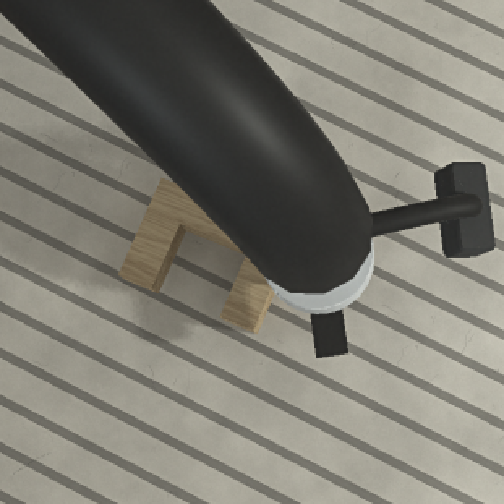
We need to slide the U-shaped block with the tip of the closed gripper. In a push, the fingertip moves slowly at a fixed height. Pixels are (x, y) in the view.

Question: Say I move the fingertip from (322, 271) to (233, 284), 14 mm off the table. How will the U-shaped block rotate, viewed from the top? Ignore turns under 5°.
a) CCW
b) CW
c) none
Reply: b
